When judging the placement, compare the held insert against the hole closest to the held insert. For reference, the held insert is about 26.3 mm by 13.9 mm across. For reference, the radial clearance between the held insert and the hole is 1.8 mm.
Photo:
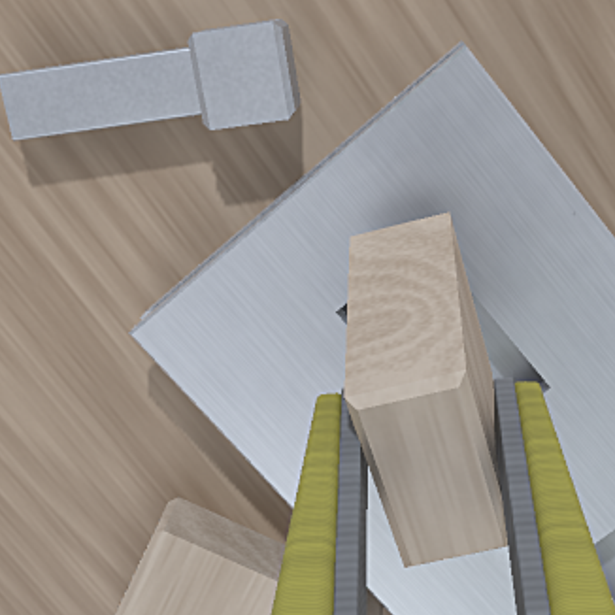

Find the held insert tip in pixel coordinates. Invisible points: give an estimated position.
(423, 301)
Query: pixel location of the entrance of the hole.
(444, 350)
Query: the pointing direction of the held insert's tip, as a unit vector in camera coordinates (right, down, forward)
[-0.02, -0.59, 0.80]
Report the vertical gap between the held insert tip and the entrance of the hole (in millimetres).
10 mm
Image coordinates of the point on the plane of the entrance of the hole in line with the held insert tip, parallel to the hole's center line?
(422, 286)
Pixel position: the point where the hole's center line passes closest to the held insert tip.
(446, 369)
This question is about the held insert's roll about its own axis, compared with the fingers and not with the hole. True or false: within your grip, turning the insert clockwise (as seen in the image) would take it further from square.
False
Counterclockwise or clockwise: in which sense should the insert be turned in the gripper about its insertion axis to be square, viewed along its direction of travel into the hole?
Clockwise
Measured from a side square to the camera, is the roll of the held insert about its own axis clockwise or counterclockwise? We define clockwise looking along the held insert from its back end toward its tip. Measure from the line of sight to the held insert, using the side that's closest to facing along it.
Counterclockwise
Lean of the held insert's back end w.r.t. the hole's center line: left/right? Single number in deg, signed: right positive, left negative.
+1
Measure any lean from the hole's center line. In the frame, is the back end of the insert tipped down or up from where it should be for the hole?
down
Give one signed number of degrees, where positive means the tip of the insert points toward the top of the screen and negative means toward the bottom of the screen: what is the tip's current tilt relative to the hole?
16
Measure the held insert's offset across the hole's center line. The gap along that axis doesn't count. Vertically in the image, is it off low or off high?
High
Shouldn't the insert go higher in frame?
No
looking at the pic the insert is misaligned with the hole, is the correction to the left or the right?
to the right
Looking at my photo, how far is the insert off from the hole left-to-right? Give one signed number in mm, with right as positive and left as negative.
-3 mm
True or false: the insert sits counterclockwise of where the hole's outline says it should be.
False.
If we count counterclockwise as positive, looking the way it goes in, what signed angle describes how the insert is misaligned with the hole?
-25°
